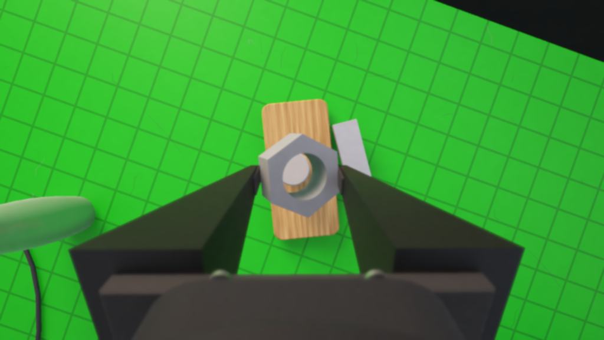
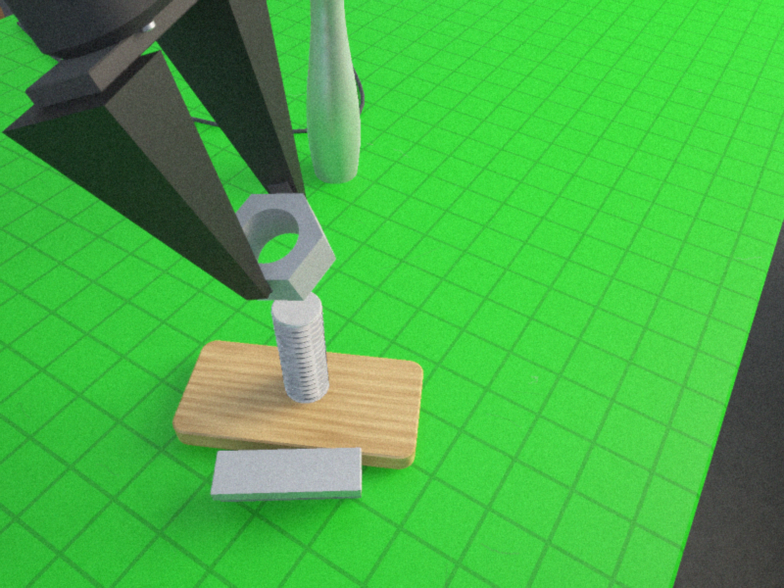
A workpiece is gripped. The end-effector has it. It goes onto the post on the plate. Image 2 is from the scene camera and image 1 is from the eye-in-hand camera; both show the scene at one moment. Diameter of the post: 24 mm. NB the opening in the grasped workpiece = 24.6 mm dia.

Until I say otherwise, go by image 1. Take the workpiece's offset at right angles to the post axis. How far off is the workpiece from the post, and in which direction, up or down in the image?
1.7 mm down

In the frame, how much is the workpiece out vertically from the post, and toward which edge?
1.7 mm, toward the bottom edge

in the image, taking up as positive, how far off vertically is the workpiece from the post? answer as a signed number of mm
-1.7 mm

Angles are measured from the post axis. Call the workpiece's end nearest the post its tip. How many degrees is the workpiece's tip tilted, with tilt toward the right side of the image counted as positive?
-20.6°

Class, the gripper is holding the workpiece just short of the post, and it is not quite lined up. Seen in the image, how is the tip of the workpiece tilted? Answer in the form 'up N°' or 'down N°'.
up 6.7°
